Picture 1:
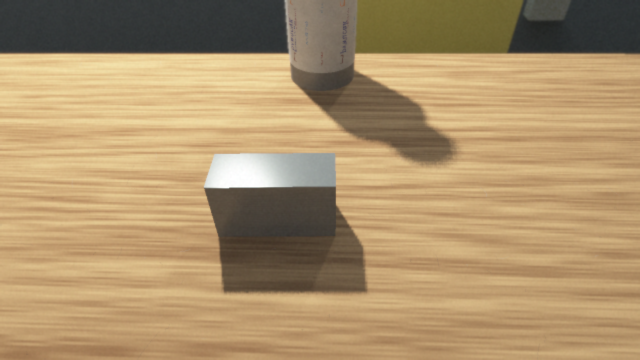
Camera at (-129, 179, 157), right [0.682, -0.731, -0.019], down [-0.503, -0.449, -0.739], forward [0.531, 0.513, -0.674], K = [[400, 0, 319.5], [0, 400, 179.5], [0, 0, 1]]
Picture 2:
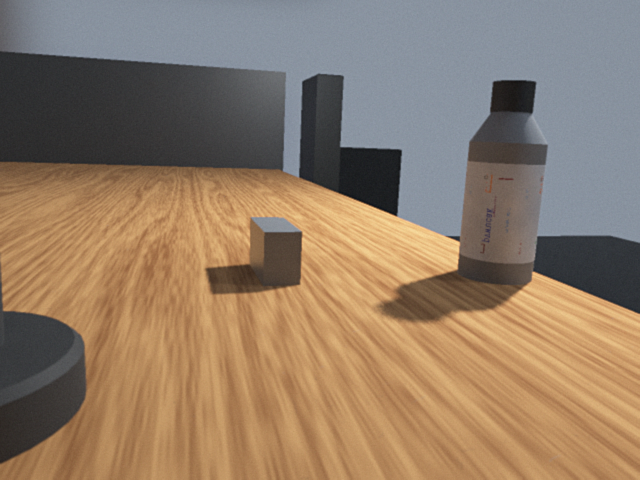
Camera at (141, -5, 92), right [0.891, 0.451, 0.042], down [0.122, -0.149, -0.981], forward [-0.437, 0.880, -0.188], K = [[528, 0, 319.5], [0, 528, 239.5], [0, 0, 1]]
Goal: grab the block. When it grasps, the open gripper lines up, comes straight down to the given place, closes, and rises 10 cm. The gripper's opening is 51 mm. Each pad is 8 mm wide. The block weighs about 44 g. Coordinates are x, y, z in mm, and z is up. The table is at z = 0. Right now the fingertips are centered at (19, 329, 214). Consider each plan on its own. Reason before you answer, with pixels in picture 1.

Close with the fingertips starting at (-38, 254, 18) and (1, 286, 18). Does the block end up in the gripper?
Open fingertips: (342, 232) and (344, 160)
Their height above the table: 18 mm
Way in: clear.
The fingers overlap it by 17 mm from their tips.
They only catch its edge, so the first finger pushes it aside.
Answer: No.

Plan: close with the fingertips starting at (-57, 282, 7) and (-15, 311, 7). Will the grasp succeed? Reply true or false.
Open fingertips: (272, 238) and (292, 169)
Their height above the table: 7 mm
Way in: clear.
The fingers overlap it by 27 mm from their tips.
Width at the pads: 24 mm
Once gripped, the pads press on it about 5° from head-on.
Weight: about 44 g
Center of mass: (275, 195), 2 mm horizontally from the middle of where it's gripped
The pads can hold that.
Answer: true

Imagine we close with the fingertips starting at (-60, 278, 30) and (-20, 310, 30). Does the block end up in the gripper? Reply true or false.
Open fingertips: (268, 213) and (284, 142)
Their height above the table: 30 mm
Way in: clear.
The fingers overlap it by 4 mm from their tips.
Width at the pads: 23 mm
Once gripped, the pads press on it head-on.
Weight: about 44 g
Center of mass: (275, 195), 2 mm horizontally from the middle of where it's gripped
The pads can hold that.
Answer: true

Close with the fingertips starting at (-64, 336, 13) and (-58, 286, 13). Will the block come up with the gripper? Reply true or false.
Open fingertips: (192, 185) and (263, 227)
Their height above the table: 13 mm
Way in: clear.
The fingers overlap it by 21 mm from their tips.
They meet a corner or a slope.
That's too steep for friction to hold.
Answer: false

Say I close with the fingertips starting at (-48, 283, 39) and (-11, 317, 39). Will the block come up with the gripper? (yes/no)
Open fingertips: (278, 180) and (286, 116)
Their height above the table: 39 mm
Way in: clear.
Between the pads: nothing. They close 4 mm short of it.
Answer: no
